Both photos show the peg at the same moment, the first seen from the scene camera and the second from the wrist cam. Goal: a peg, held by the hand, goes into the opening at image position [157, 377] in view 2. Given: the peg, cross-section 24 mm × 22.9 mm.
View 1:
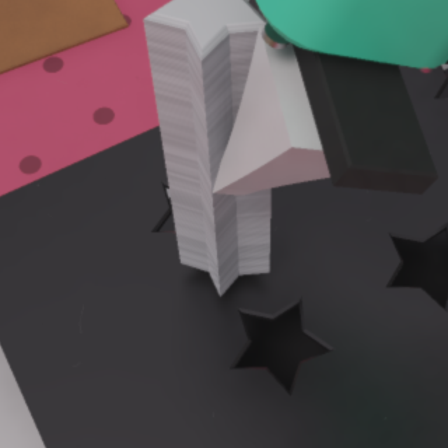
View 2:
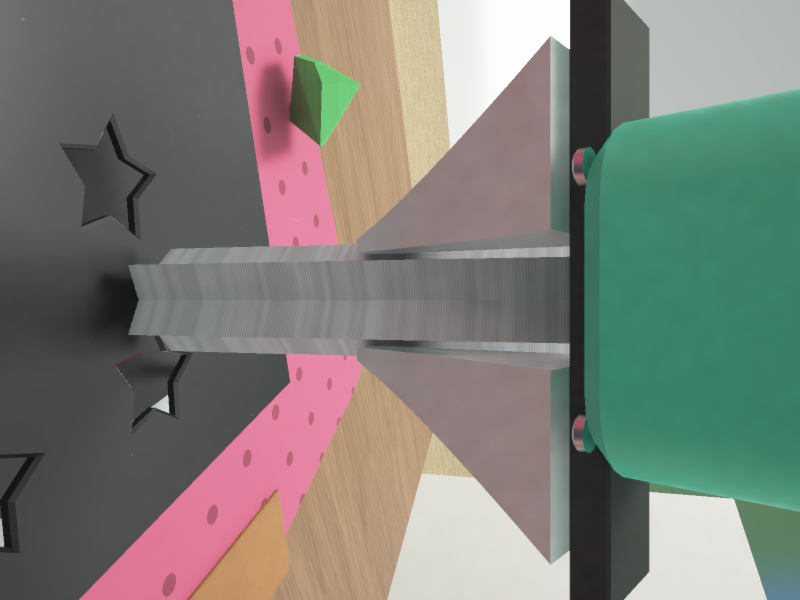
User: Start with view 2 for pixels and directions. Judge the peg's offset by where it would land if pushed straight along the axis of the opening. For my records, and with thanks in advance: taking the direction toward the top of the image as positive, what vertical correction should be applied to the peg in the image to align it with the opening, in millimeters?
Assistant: -18 mm
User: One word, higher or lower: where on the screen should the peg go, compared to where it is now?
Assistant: lower
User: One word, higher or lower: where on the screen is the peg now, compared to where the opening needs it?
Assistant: higher
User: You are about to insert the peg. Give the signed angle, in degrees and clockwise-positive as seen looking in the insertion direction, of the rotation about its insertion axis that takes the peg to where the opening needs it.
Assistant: -18°
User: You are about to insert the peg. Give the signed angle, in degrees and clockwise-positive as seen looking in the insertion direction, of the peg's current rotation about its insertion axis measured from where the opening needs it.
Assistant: +18°
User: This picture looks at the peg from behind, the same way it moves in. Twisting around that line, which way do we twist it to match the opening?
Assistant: Counterclockwise.
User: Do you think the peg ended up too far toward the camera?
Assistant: Yes
